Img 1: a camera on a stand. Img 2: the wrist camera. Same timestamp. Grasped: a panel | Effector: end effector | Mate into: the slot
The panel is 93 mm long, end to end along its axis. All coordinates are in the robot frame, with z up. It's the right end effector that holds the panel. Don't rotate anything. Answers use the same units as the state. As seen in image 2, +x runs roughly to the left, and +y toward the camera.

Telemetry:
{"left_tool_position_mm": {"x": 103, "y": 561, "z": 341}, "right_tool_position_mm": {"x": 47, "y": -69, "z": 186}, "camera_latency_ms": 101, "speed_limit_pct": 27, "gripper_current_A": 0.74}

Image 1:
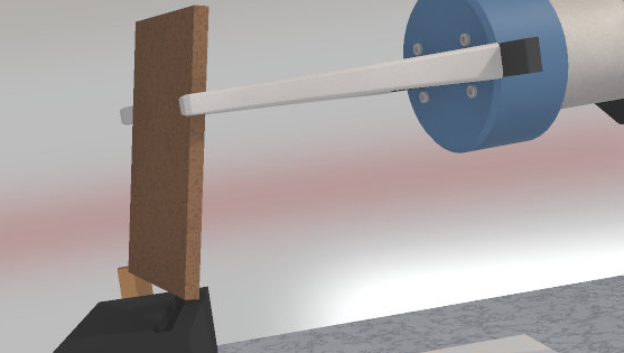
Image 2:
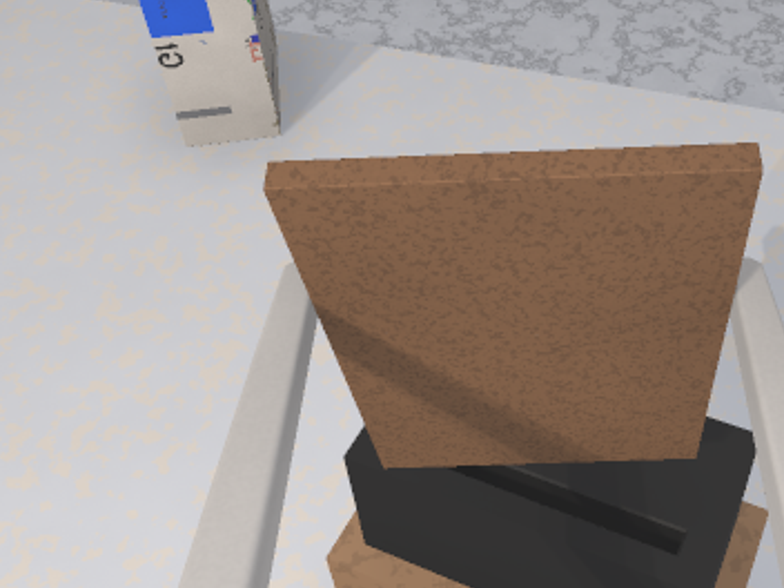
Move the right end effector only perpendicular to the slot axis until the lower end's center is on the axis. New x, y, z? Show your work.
Now at {"x": 47, "y": -69, "z": 186}
Move by {"x": 1, "y": 2, "z": 0}
x: 47 + 1 = 48
y: -69 + 2 = -67
z: 186 + 0 = 186
Answer: {"x": 48, "y": -67, "z": 186}
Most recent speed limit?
27%
